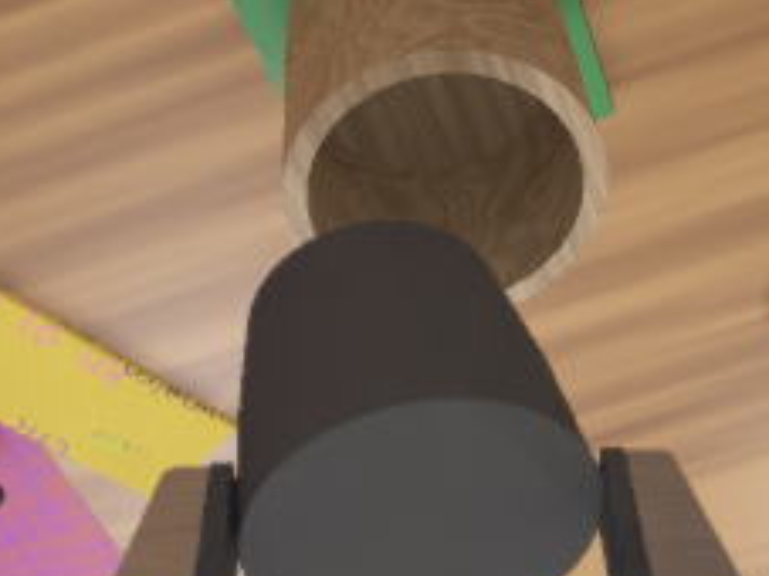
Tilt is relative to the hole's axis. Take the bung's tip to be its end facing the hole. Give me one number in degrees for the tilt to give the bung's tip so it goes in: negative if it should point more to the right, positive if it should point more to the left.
-6°
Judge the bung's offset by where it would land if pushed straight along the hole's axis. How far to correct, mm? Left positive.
-9 mm
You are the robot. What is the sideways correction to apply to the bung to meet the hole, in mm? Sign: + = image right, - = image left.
+9 mm
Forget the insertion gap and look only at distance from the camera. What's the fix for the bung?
Move it toward the camera.
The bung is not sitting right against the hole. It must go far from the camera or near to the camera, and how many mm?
Near to the camera, by 2 mm.
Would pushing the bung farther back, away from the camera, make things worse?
Yes
